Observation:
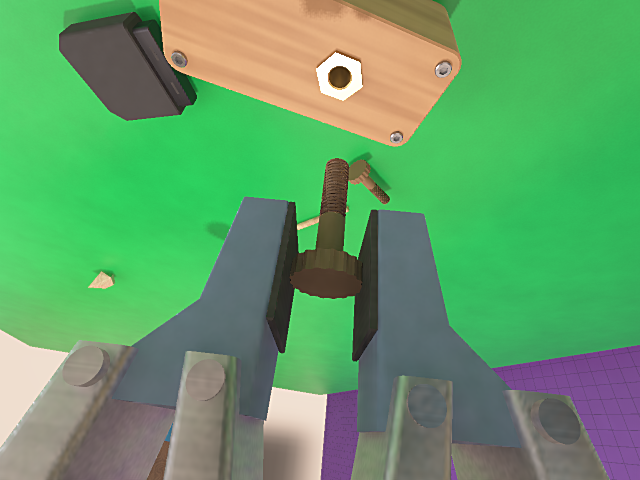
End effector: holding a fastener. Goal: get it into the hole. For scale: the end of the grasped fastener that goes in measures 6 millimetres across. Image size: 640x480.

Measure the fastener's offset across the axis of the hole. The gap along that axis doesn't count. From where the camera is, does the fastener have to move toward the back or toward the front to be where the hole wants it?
back
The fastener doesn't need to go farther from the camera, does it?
Yes, it does.
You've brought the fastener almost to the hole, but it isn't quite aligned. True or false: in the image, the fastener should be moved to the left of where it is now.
True
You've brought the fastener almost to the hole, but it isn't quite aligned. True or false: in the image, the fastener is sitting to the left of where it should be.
False
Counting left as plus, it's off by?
-2.1 mm
